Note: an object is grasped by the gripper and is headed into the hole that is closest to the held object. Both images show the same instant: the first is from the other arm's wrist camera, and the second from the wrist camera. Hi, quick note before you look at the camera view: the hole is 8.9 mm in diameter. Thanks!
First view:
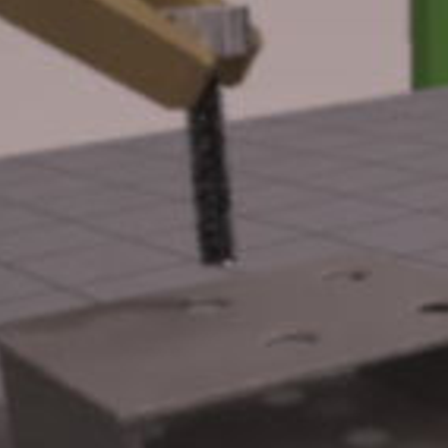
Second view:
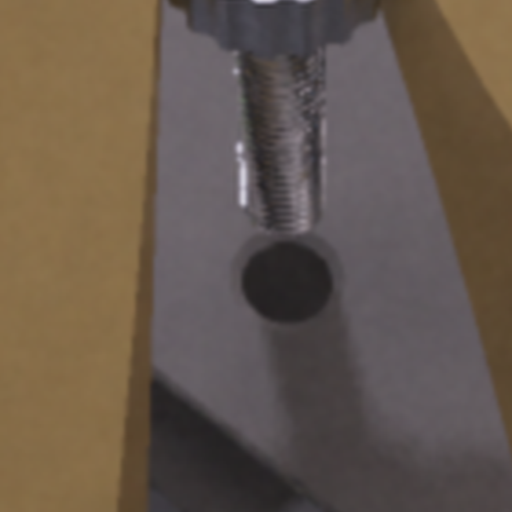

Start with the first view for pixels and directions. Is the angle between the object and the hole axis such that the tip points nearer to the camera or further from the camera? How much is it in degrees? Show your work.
If it were straight, the object would be seen about 77° from end-on
It's seen about 79° from end-on
Its rear end leans 79 - 77 = 2° further from the camera, so its tip points nearer to the camera
So: 2° nearer

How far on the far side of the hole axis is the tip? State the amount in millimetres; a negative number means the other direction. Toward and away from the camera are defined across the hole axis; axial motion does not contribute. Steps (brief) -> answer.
The first view: tip at [218, 262], hole at [205, 303]
The second view: tip at [284, 203], hole at [287, 277]
Let g be the gap along the axis, d the offset away from the first view's camera, and s the offset to the right in the first view
s ≈ 3.2 mm
In the first view it looks 7.2 mm out along the axis: 0.97 g + 0.25 d = 7.2
In the second view it looks -0.5 mm across the axis (right is positive): -0.89 d - 0.46 s = -0.5
Solving: g = 7.7 mm, d = -1.1 mm
So: -1.1
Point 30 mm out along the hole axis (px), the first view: [189, 141]
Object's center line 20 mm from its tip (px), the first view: [208, 152]
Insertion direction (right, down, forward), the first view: [0.06, 0.90, 0.44]
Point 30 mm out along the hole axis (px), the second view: [293, 96]
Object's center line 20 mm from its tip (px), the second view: [281, 81]
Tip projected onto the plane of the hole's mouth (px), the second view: [283, 246]
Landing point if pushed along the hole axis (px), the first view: [222, 303]

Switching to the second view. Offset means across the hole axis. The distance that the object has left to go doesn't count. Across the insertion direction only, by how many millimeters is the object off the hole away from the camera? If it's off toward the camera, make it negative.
+3.4 mm

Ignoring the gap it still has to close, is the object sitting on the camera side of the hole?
No

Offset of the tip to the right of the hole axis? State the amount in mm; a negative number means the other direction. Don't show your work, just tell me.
-0.5
